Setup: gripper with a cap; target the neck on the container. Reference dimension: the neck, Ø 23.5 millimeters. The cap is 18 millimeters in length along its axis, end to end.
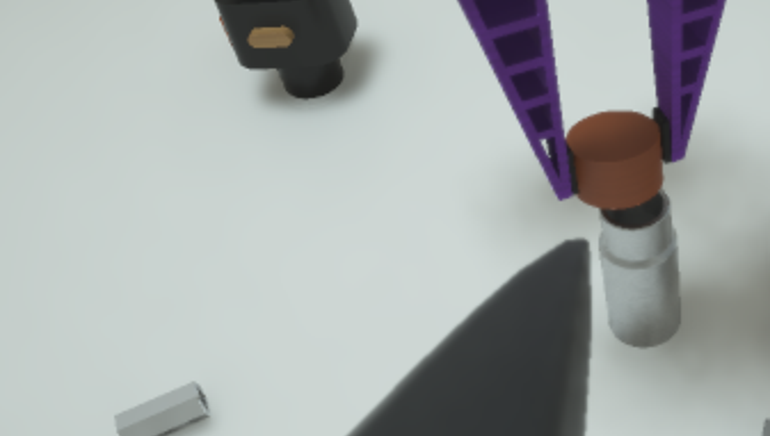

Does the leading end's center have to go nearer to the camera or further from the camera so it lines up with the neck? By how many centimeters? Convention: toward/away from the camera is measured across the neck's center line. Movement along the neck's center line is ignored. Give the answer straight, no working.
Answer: nearer, 0.20 cm

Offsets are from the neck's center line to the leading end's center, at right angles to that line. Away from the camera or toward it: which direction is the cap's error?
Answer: Away from the camera.

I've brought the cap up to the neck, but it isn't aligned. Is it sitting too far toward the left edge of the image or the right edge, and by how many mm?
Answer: The left edge, 4.6 mm

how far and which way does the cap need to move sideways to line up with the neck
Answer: 4.6 mm right

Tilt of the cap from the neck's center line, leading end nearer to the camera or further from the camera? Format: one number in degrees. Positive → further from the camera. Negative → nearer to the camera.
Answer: -6.8

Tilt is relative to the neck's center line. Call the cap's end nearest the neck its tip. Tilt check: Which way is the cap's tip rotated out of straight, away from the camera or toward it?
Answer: The tip is rotated 6.8° toward the camera.

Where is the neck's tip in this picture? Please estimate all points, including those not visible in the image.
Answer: (634, 204)

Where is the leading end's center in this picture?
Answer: (618, 182)

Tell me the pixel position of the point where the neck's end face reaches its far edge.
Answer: (632, 181)

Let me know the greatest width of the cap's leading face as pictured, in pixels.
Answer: 90 px

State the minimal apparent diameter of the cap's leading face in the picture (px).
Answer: 53 px

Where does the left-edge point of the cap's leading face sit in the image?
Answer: (573, 186)

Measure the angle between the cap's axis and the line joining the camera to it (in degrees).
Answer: 54.1°

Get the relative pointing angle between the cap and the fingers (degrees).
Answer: 6.8°

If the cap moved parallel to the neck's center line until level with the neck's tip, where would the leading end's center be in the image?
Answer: (620, 201)

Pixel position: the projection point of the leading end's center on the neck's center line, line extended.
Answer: (632, 184)

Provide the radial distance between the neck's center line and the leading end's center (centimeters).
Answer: 0.50 cm
